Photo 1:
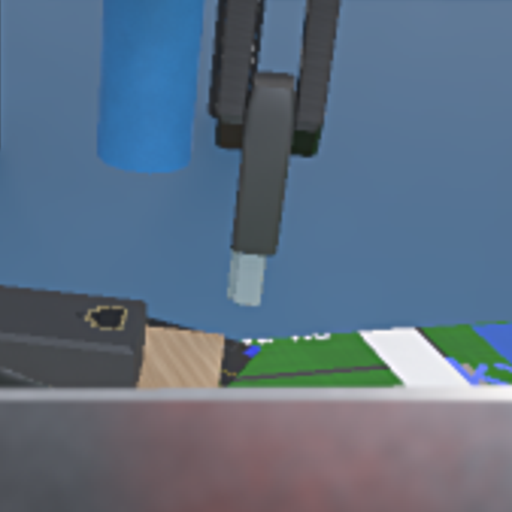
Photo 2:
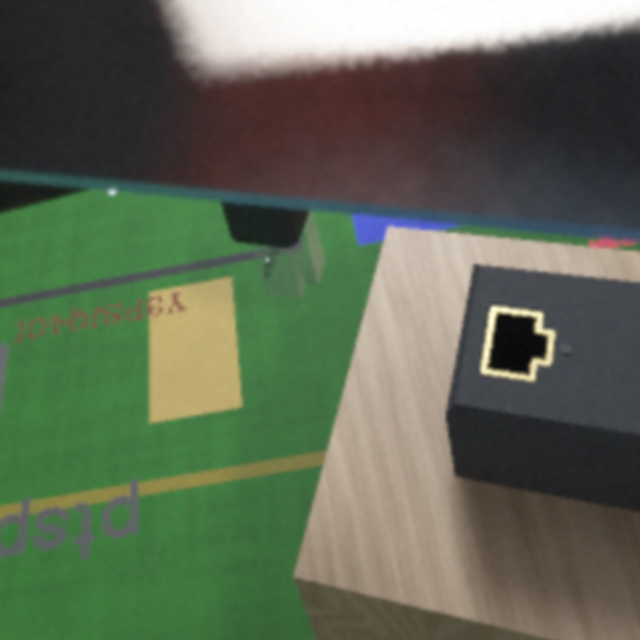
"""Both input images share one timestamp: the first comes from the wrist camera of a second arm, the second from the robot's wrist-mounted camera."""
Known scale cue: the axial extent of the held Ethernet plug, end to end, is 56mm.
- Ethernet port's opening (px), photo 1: (109,317)
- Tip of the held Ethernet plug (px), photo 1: (247,296)
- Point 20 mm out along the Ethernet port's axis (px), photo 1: (113,249)
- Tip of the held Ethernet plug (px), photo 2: (291,270)
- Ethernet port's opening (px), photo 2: (512,342)
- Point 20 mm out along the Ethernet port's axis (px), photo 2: (505,263)
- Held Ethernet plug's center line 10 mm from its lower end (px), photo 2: (281,231)
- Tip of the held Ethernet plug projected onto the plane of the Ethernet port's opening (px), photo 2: (302,310)
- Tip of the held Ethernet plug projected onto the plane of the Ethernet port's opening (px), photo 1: (243,333)

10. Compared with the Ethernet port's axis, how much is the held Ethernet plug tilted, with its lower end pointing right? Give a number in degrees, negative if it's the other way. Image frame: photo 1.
+0.1

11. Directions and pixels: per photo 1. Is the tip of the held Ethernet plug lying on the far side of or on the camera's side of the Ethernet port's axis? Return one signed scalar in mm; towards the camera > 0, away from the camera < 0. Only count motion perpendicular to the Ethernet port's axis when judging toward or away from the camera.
+2.6

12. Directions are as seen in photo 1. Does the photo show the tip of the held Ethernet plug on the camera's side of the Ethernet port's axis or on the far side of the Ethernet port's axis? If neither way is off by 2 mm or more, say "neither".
Camera's side

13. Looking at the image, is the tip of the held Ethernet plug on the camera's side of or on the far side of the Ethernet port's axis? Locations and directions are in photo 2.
Far side
